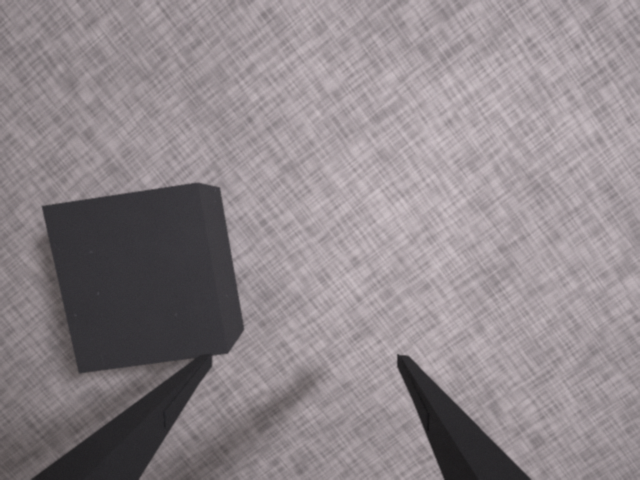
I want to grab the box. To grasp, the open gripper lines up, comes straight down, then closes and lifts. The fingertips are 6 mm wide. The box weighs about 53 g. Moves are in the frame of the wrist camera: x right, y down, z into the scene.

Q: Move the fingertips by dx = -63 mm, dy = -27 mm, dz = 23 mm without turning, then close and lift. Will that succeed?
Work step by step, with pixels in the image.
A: Open fingertips: (110, 292) and (268, 292)
Their height above the table: 19 mm
Way in: a finger hits the box at (92, 304).
Answer: No
